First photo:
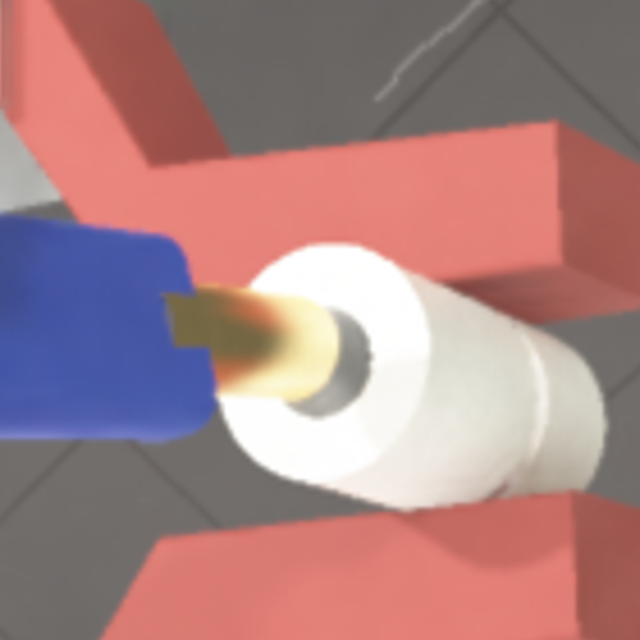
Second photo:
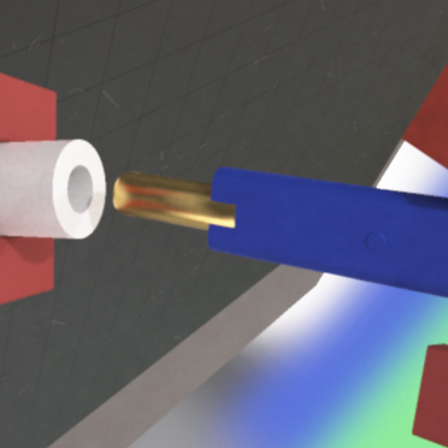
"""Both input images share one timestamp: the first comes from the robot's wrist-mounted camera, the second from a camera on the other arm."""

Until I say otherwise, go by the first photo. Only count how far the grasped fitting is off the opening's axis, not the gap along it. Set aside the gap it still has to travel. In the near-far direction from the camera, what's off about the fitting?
It's too near the camera.
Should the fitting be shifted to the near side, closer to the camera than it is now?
No
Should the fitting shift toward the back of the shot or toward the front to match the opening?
Toward the back
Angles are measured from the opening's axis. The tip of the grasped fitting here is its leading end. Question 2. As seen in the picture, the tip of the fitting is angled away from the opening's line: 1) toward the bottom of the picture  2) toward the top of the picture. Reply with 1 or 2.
2
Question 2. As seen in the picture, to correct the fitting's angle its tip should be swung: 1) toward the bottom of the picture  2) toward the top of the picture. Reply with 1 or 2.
1
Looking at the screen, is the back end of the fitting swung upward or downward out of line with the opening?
downward
